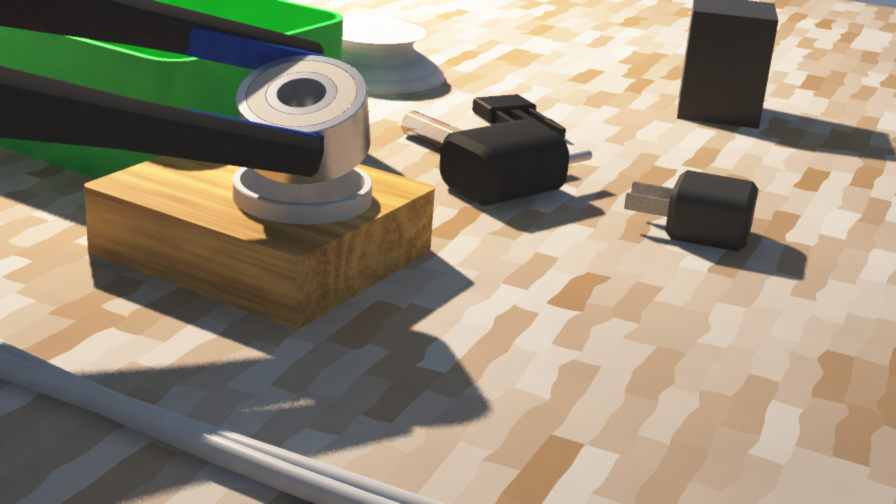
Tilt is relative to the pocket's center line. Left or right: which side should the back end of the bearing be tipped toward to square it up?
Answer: Right
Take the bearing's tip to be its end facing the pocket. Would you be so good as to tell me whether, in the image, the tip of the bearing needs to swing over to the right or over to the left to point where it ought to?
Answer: It needs to swing 7° over to the left.
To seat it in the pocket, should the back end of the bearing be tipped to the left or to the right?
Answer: right
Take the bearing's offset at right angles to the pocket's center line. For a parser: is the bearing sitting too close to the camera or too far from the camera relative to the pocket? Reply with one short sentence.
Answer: It is too close to the camera.
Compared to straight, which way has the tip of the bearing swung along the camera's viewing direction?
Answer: Away from the camera
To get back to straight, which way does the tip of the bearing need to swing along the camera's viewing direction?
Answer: Toward the camera
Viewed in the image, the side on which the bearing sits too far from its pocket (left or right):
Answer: Right
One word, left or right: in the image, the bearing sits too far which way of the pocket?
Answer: right
